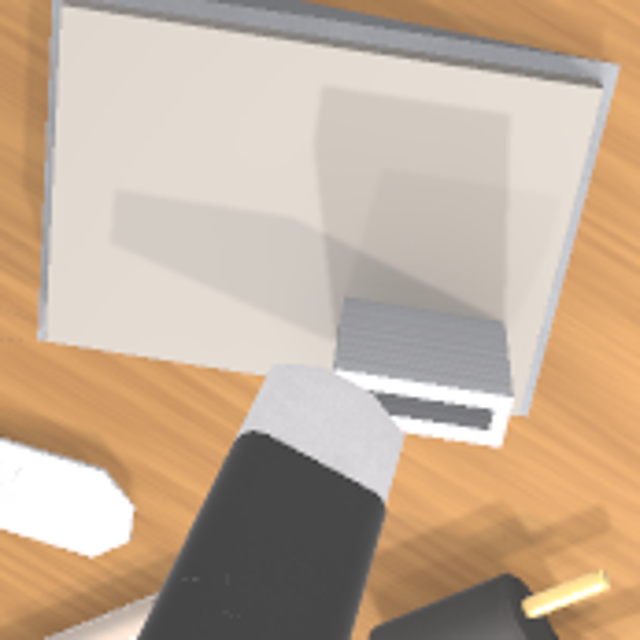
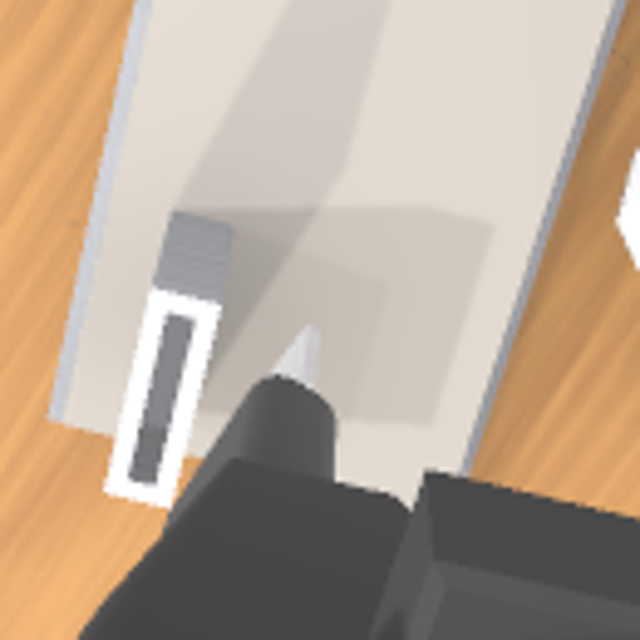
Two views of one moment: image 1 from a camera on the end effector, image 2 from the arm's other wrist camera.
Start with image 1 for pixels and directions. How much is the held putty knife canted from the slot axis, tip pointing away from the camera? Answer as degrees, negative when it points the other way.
-1

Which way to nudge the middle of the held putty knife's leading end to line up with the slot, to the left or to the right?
right

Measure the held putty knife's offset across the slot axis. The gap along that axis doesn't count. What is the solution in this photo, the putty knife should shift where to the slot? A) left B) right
B

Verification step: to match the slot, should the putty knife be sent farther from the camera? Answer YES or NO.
YES

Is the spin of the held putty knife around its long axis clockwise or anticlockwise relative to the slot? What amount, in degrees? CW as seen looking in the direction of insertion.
clockwise, 18°

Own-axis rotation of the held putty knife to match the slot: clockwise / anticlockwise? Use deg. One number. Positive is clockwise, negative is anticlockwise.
-18

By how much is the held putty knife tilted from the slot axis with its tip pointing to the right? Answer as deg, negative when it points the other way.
7

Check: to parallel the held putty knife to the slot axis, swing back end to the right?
yes

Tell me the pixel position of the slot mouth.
[418, 408]

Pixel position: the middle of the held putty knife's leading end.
[345, 381]

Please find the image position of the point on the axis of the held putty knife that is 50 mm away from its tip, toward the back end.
[281, 548]

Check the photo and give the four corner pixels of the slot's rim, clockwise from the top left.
[348, 386], [494, 409], [488, 430], [344, 408]

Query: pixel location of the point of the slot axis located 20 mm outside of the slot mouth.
[418, 462]

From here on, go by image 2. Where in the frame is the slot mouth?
[160, 401]

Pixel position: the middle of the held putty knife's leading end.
[265, 387]

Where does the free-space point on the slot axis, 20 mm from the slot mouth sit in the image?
[147, 463]

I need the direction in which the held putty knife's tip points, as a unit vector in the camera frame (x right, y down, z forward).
[0.03, -0.38, 0.92]

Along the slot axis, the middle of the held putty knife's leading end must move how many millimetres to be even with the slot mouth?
20.2 mm

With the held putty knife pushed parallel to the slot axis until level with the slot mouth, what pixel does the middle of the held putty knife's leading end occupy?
[270, 329]

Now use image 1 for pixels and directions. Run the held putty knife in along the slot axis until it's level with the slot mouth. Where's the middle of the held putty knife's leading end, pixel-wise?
[351, 331]
